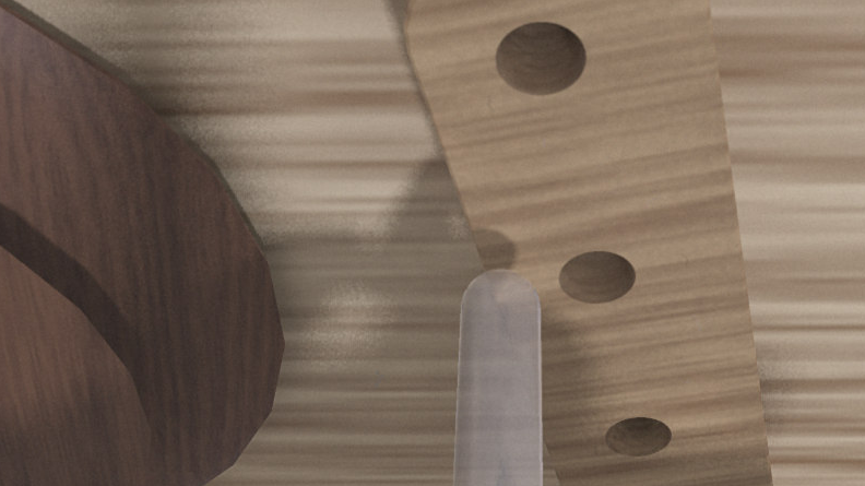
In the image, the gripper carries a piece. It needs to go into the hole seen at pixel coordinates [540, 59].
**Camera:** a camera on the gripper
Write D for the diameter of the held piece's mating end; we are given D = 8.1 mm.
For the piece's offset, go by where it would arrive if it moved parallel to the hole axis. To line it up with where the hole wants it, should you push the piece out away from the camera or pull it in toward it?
Pull in
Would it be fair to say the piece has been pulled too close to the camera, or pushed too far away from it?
pushed
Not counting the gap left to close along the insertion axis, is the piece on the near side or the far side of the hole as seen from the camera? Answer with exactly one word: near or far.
far
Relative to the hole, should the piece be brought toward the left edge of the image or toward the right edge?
It should be brought toward the right edge.
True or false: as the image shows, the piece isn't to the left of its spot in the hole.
False
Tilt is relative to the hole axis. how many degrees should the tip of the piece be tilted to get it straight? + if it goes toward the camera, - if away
-2.3°
